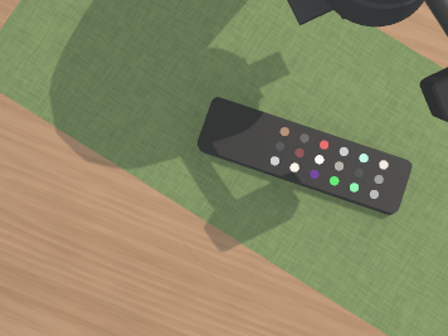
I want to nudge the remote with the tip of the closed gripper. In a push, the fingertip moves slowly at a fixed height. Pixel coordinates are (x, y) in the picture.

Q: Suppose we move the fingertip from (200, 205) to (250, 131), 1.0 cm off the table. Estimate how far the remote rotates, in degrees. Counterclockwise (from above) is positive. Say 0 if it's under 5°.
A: -22
